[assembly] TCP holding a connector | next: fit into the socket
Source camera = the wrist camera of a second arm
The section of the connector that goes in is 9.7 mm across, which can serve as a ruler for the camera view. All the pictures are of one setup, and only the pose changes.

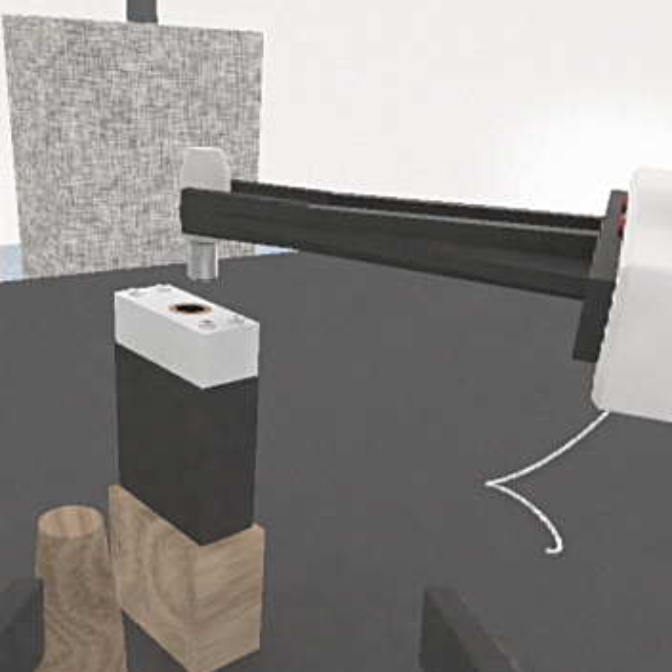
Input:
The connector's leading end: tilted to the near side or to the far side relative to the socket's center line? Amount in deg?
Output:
near side, 2°
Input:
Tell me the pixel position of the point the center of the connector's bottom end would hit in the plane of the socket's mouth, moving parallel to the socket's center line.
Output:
(202, 308)
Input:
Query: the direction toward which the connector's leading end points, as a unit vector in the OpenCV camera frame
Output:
[-0.08, 0.91, 0.40]

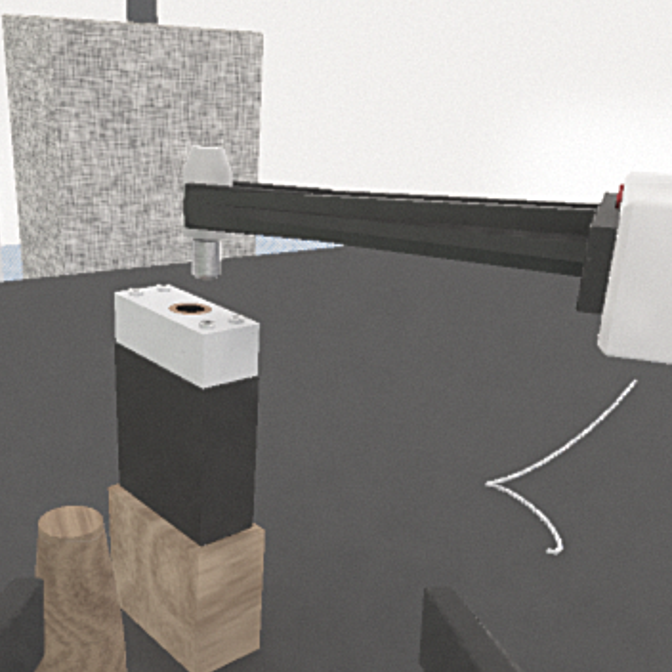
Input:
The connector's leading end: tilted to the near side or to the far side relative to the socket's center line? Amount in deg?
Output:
near side, 4°
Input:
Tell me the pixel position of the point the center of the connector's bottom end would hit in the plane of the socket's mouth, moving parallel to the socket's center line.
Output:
(206, 304)
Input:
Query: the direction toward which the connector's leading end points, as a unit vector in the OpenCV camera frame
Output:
[-0.05, 0.93, 0.37]
